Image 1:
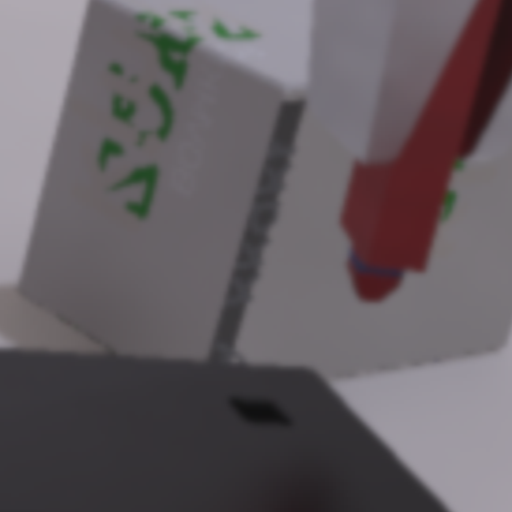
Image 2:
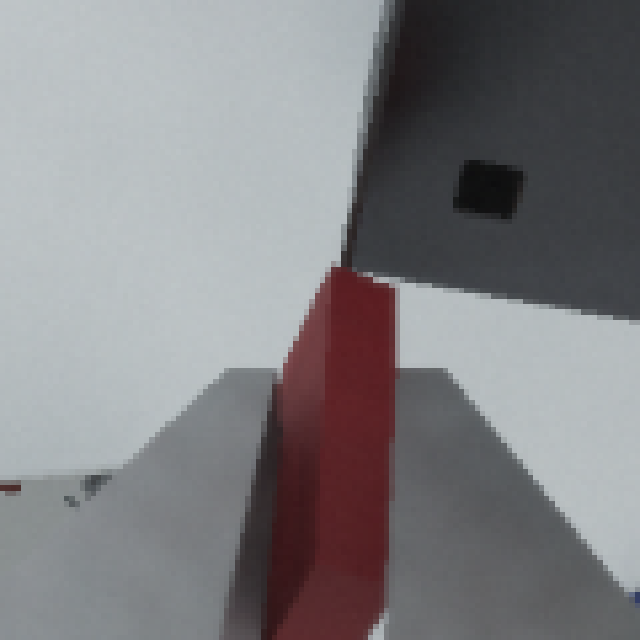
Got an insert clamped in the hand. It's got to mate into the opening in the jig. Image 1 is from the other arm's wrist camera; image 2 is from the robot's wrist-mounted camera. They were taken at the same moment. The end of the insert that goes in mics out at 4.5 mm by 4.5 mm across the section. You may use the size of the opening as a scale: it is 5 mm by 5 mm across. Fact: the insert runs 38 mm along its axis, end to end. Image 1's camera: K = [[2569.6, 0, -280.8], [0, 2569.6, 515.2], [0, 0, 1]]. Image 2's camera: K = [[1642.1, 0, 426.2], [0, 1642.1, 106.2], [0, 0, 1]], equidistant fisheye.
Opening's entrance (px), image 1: x=261, y=410
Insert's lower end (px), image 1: x=367, y=297
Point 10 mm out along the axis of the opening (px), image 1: x=290, y=312
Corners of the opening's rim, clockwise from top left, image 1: x=225, y=397, x=274, y=400, x=296, y=424, x=247, y=421
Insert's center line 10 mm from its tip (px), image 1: x=393, y=198
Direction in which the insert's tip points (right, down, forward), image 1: [-0.12, 0.87, 0.47]
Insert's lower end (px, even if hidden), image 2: x=341, y=289
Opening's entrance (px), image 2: x=488, y=191
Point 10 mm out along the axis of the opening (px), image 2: x=488, y=255
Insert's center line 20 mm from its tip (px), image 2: x=333, y=447
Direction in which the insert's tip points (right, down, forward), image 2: [-0.02, -0.48, 0.87]
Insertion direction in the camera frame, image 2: [0.03, -0.48, 0.88]
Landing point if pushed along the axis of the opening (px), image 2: x=349, y=227
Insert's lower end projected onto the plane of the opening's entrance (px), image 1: x=339, y=387
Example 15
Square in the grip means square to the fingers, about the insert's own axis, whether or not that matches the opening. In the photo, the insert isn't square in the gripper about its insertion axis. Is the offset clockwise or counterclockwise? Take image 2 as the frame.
Clockwise
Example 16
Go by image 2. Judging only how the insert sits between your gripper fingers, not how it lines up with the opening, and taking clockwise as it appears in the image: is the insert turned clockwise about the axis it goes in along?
Yes
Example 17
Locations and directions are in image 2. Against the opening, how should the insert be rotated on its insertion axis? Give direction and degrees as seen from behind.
Anticlockwise 12.3°
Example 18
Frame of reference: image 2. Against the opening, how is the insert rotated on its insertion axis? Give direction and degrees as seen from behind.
Clockwise 12.3°
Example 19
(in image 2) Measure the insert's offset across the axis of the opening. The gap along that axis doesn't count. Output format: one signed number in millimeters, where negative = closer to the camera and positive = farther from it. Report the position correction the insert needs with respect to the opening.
-4.7
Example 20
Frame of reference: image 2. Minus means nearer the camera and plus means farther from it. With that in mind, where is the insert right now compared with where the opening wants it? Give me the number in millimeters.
+4.7 mm
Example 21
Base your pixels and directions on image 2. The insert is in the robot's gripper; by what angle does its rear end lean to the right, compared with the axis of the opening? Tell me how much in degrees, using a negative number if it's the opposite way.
2.9
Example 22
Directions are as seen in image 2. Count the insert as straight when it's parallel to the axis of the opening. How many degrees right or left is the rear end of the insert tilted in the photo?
2.9° right.
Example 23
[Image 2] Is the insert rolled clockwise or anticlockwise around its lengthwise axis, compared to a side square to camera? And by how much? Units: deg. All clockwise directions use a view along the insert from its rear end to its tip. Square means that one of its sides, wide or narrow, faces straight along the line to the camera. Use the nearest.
Hard to tell from this view: somewhere between 29.0° clockwise and 1.0° clockwise. A closer look or another angle would help.
